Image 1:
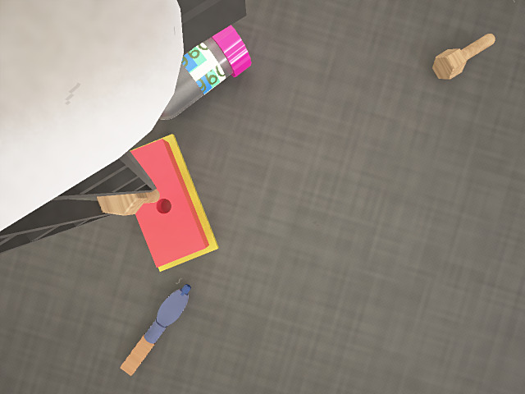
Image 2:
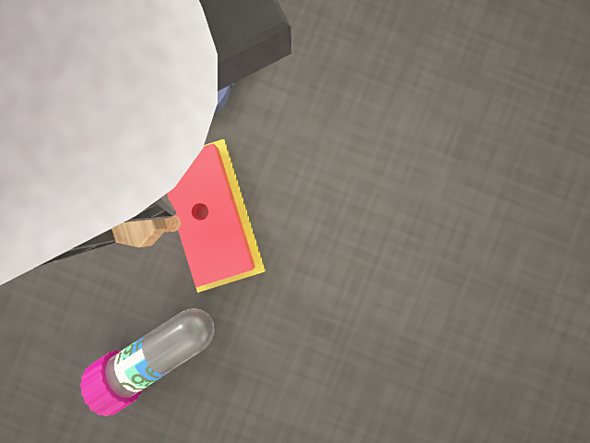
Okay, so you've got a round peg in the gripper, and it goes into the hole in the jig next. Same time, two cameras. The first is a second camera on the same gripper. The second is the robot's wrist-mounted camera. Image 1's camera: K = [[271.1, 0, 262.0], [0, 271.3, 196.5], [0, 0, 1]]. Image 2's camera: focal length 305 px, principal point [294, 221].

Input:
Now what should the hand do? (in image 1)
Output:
Move the round peg 6 mm down in the image and 4 mm away from the camera. Then guide it straight in.

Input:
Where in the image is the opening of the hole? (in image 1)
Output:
[163, 206]

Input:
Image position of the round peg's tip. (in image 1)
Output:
[152, 195]

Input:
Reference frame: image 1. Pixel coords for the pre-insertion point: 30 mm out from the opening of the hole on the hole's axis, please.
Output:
[142, 208]

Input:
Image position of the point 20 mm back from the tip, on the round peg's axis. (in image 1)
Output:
[134, 195]

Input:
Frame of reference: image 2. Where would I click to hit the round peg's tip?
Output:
[172, 223]

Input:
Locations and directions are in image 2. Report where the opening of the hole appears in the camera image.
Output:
[200, 211]

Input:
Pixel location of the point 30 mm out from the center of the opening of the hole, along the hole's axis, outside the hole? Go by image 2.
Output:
[179, 209]

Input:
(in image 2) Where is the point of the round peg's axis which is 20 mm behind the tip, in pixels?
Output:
[152, 223]

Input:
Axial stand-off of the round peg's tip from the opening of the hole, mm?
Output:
26 mm

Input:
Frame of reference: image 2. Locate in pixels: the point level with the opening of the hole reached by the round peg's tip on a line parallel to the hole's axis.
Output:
[192, 222]

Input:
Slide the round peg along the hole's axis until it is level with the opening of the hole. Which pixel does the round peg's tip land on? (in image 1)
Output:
[169, 195]

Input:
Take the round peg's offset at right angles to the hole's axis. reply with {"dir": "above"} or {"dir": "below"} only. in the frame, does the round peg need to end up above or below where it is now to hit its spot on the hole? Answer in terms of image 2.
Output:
{"dir": "above"}
